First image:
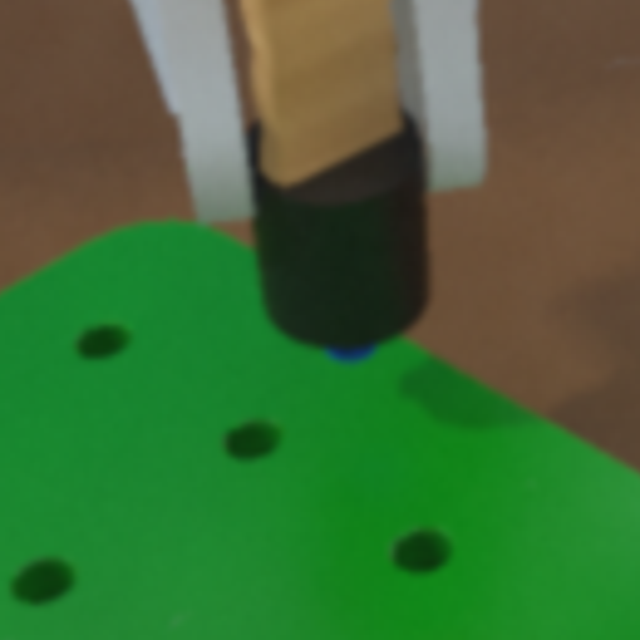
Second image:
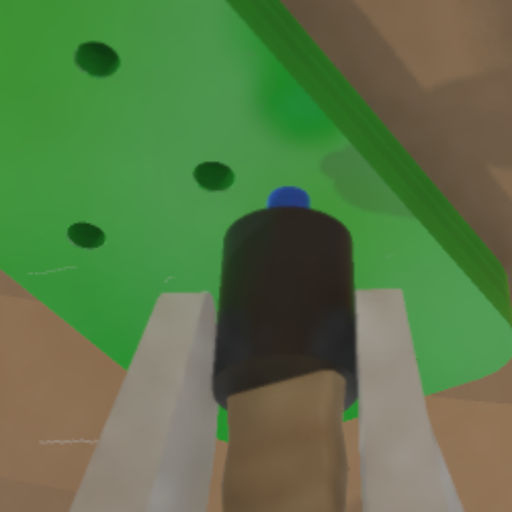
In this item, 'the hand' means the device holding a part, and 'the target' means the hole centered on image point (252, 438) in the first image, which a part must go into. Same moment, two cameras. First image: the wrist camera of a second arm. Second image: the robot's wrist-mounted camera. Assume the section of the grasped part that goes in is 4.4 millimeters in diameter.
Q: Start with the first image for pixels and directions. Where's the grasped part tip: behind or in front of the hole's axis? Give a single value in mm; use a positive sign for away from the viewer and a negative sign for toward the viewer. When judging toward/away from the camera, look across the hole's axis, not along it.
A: 3
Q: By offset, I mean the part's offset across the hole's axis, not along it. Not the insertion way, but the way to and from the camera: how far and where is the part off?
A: 3 mm too far from the camera
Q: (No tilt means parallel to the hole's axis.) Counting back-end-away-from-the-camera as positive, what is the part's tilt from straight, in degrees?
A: -7 degrees
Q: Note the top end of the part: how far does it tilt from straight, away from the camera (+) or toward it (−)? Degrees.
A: -7°
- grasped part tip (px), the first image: (351, 342)
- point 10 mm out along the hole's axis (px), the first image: (228, 340)
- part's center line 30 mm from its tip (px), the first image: (322, 30)
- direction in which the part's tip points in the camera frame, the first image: [-0.06, 0.70, 0.71]
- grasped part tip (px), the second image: (288, 198)
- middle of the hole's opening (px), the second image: (214, 177)
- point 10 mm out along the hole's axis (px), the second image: (198, 250)
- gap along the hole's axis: 5 mm
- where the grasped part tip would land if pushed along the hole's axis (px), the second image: (293, 162)
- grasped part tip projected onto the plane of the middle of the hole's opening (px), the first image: (361, 392)
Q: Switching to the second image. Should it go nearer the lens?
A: No
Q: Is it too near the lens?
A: Yes
